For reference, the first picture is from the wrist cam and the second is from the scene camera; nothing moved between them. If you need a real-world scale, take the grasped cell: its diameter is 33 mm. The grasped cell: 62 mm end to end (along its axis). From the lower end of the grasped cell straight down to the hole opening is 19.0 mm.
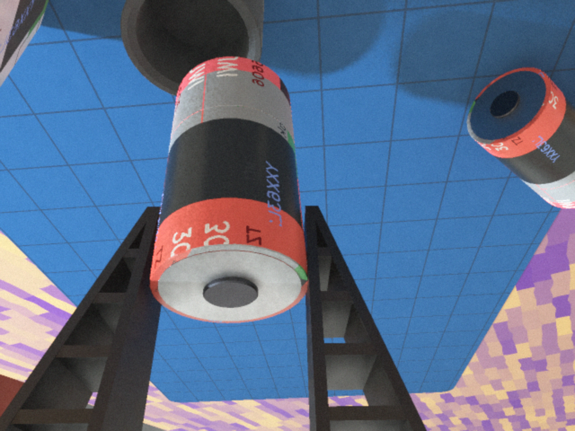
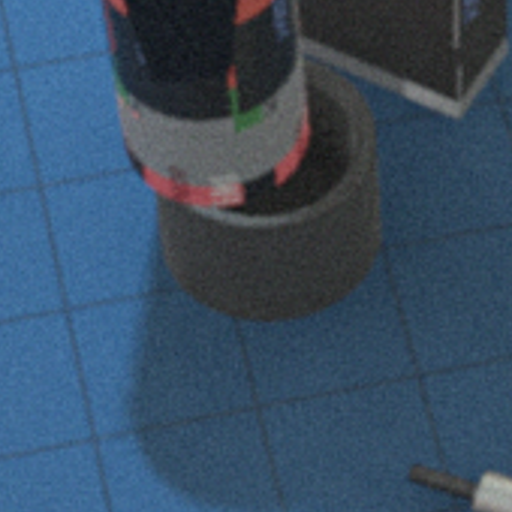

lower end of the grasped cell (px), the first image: [234, 106]
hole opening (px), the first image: [192, 44]
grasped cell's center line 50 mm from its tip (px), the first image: [231, 247]
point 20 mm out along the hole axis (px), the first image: [183, 83]
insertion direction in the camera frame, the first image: [-0.01, -0.78, 0.62]
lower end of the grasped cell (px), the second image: [216, 132]
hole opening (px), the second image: [262, 137]
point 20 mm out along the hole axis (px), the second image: [256, 67]
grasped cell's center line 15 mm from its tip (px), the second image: [209, 81]
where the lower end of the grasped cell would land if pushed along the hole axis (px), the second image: [223, 198]
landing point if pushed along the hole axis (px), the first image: [238, 69]
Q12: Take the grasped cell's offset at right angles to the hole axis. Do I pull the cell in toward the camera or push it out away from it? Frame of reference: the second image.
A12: Push it out away from the camera, 13.4 mm.
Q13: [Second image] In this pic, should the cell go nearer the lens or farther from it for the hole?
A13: Farther
